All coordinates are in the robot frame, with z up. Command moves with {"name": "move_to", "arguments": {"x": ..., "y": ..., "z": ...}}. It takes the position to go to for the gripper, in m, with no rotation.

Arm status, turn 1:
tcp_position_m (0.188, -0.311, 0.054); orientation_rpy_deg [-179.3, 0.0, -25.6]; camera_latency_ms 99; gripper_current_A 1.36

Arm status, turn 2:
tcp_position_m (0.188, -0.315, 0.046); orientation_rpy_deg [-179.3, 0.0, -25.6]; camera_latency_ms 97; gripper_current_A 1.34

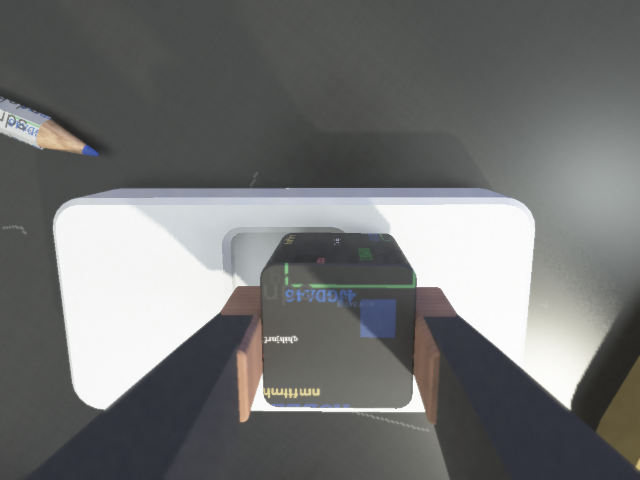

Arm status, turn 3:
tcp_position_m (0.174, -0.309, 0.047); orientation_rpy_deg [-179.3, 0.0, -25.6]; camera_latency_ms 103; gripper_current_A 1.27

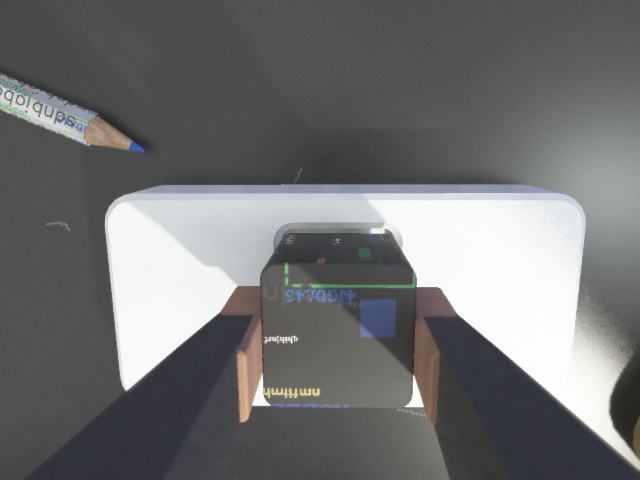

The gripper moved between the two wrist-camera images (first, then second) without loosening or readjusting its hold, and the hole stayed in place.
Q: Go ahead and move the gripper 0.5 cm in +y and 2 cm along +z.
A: {"name": "move_to", "arguments": {"x": 0.174, "y": -0.304, "z": 0.067}}
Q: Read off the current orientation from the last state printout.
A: [-179.3, 0.0, -25.6]
